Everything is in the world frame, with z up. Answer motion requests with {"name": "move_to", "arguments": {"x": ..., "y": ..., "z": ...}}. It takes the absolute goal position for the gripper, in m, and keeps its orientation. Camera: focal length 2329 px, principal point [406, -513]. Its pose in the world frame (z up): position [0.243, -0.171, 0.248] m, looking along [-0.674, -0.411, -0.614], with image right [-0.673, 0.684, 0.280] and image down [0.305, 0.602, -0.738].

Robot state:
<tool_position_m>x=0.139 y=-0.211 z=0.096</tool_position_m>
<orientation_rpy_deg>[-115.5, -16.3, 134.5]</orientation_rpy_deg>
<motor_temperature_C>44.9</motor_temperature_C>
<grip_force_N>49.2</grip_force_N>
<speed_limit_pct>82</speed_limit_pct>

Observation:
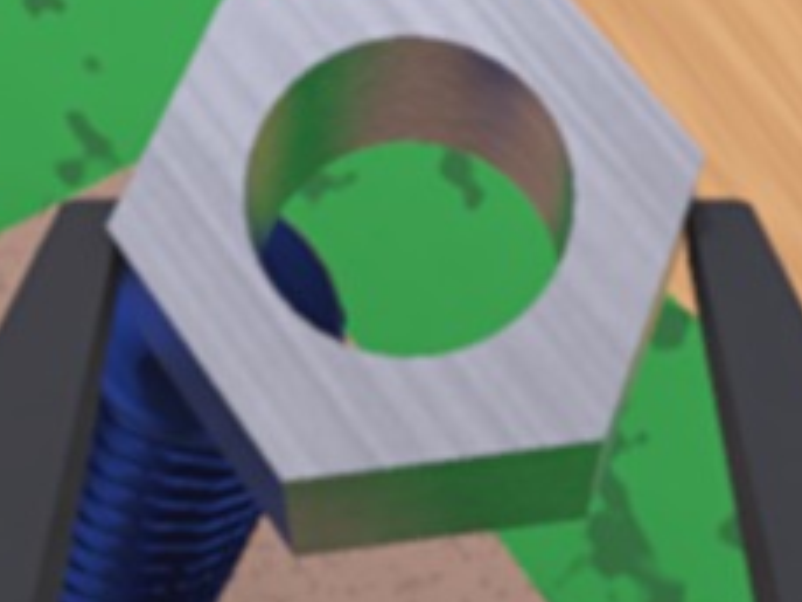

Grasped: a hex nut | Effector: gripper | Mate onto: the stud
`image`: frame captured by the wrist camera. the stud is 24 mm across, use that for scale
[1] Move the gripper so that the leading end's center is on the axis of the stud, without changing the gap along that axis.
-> {"name": "move_to", "arguments": {"x": 0.148, "y": -0.222, "z": 0.096}}
